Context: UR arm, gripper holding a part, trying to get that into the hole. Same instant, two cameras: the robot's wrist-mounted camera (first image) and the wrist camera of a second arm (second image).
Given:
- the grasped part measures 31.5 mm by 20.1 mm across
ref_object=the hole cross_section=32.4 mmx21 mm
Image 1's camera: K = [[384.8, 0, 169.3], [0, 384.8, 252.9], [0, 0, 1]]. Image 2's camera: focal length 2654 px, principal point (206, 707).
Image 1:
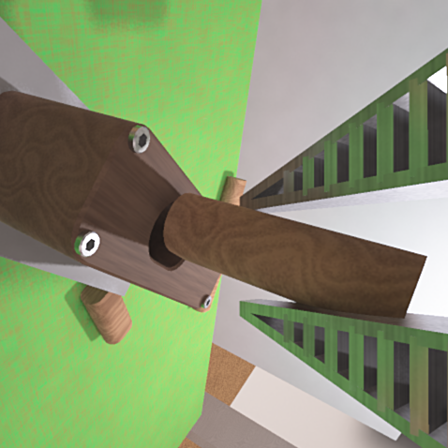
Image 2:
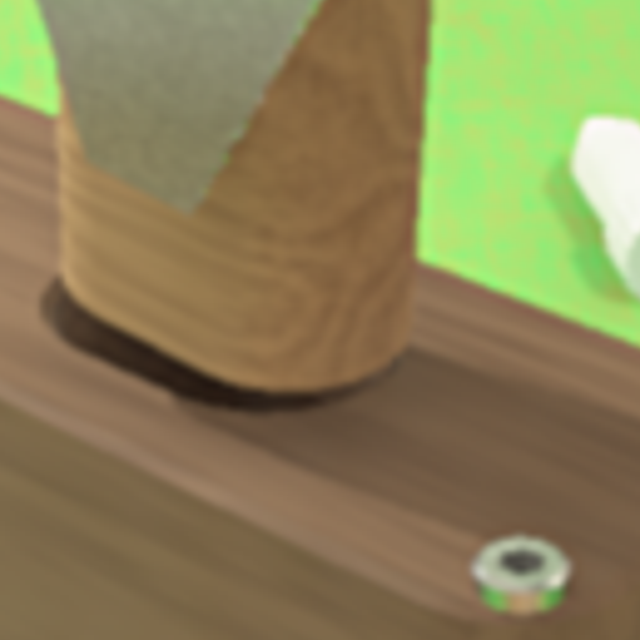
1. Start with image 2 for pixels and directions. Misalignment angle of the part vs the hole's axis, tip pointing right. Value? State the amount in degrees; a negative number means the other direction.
-1.9
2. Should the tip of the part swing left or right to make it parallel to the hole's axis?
right
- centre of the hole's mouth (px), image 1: (174, 238)
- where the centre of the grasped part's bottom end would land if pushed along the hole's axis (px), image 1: (173, 222)
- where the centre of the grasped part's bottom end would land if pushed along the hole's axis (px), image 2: (237, 362)
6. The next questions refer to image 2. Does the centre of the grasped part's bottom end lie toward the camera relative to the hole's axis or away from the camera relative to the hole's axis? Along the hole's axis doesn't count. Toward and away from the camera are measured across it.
toward
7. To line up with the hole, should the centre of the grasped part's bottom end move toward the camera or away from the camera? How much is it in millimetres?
7 mm away
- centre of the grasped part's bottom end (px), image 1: (189, 228)
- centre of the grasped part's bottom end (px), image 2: (235, 291)
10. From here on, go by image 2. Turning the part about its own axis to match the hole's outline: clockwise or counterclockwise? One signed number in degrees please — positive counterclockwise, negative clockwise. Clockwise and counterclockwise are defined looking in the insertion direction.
-1.5
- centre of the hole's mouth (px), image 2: (219, 322)
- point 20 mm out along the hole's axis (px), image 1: (223, 258)
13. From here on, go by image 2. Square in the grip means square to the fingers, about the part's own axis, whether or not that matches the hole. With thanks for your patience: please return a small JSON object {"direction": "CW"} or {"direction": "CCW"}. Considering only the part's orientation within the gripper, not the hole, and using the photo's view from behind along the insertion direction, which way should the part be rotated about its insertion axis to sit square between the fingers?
{"direction": "CCW"}
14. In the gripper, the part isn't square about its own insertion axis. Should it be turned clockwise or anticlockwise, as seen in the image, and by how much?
anticlockwise, 15.4°
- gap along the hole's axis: 7 mm
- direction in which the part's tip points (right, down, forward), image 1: [-0.80, -0.30, 0.52]
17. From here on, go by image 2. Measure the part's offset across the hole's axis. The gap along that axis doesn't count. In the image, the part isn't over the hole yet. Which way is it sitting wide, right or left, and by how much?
Right, 1 mm
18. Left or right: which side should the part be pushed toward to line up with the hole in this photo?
left
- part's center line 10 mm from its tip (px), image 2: (236, 184)
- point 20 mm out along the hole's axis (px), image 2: (212, 103)
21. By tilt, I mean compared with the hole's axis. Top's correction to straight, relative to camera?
4.8° away from the camera.
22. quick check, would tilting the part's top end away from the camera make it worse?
no
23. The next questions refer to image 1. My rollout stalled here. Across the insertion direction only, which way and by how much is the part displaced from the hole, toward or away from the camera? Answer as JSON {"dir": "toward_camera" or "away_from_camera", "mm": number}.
{"dir": "toward_camera", "mm": 5}
